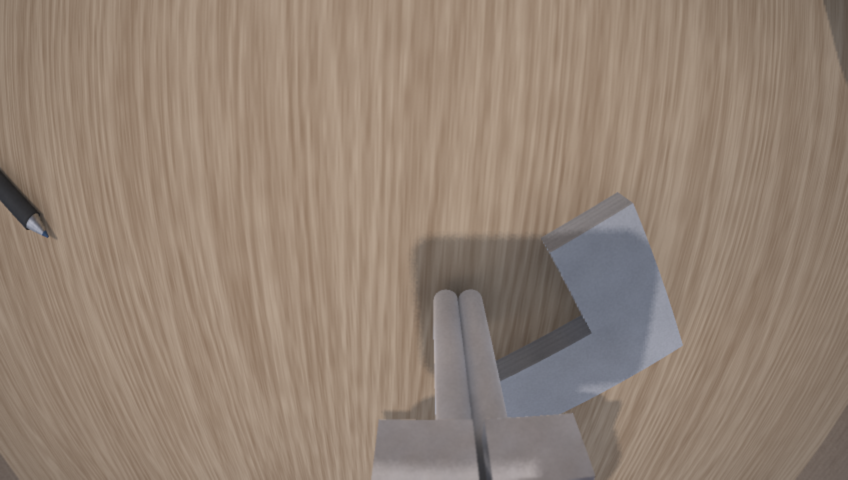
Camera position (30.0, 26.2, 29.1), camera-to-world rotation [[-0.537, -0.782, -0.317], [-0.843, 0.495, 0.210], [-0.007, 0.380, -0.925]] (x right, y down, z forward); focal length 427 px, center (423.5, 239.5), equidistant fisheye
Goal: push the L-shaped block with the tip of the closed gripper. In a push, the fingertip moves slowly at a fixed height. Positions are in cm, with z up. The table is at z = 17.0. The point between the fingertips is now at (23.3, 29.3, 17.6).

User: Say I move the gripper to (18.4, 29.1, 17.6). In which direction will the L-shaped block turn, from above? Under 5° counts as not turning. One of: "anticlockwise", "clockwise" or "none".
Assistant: anticlockwise

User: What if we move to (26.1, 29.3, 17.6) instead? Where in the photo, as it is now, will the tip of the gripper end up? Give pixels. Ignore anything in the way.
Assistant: (408, 244)
